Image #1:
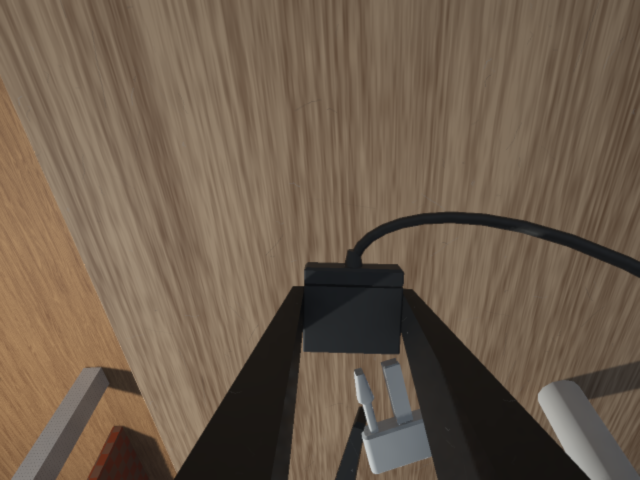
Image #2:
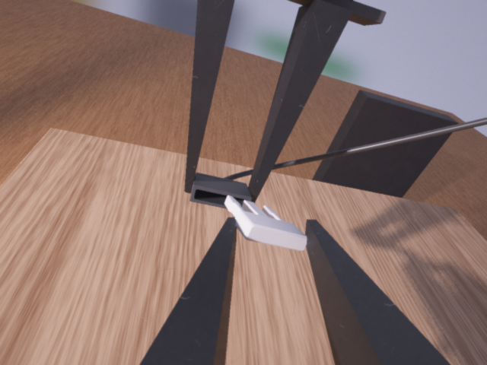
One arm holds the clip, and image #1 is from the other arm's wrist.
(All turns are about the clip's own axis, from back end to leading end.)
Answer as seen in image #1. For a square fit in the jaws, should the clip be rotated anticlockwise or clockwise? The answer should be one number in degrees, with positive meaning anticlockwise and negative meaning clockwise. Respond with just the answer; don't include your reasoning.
-22.8
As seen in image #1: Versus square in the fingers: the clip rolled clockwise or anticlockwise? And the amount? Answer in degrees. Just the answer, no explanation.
Anticlockwise, 22.8°
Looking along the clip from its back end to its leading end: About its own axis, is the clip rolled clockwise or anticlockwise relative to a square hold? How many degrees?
Clockwise, 22.8°
